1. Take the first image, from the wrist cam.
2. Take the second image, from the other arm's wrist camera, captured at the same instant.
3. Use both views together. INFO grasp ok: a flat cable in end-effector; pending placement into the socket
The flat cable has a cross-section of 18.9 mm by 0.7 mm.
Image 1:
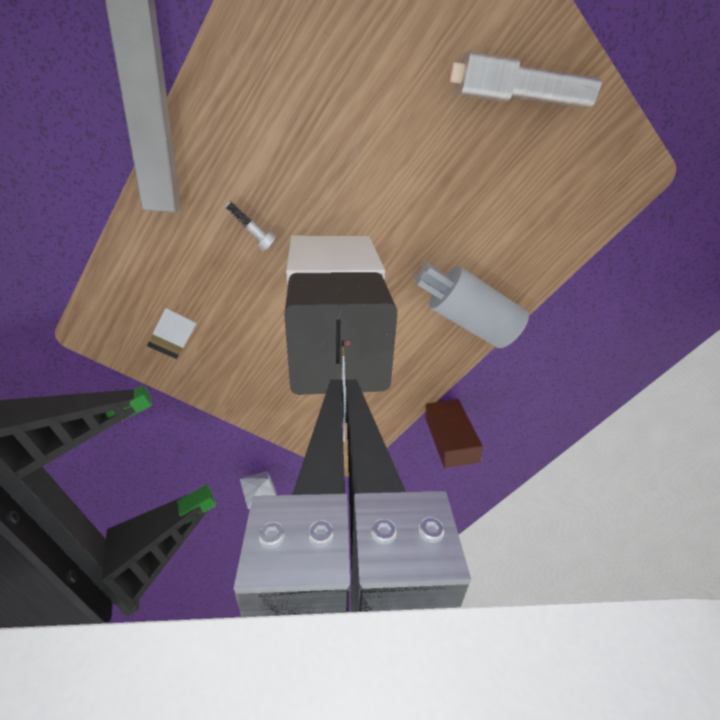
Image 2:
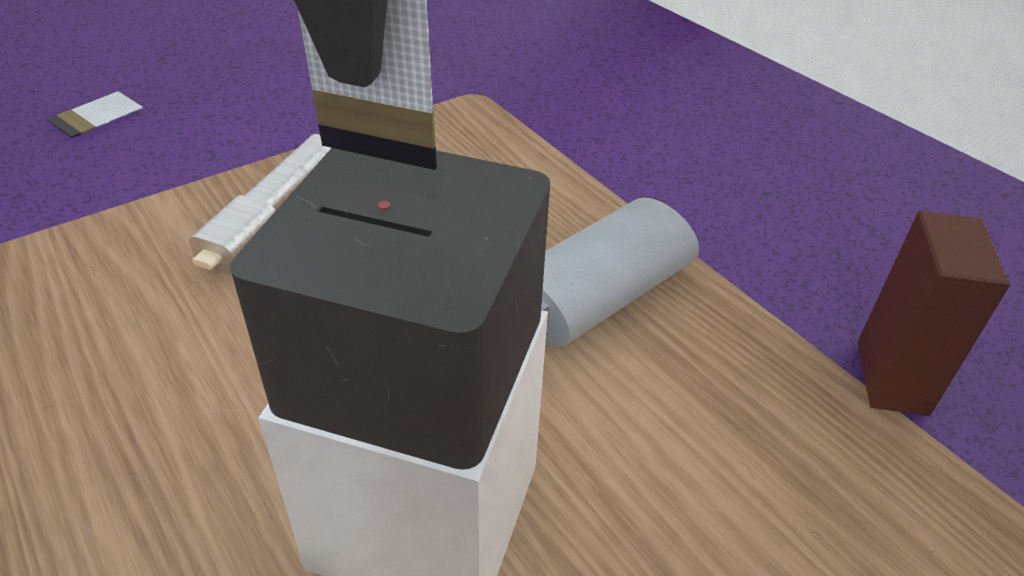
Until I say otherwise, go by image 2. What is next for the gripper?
Tilt the flat cable's tail end 3° away from the camera, pivoting on its tip. Shift the flat cable 1.7 mm left. Then push it straight in.
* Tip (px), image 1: (342, 363)
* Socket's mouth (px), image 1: (337, 343)
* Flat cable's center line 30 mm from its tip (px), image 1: (344, 418)
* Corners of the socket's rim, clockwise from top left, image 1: (335, 320), (339, 320), (339, 364), (335, 364)
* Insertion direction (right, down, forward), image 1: [-0.11, -0.54, 0.83]
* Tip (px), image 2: (378, 156)
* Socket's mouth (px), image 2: (374, 220)
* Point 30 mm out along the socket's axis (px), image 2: (354, 48)
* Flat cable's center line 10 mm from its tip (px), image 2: (371, 100)
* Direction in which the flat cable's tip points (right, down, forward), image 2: [-0.02, 0.70, 0.72]
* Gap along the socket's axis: 12.0 mm
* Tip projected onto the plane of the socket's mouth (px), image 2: (385, 218)
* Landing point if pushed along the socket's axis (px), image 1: (340, 346)

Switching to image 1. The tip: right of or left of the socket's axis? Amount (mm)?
Right, 0.8 mm

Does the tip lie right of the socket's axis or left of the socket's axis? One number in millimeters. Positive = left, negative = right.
-0.8
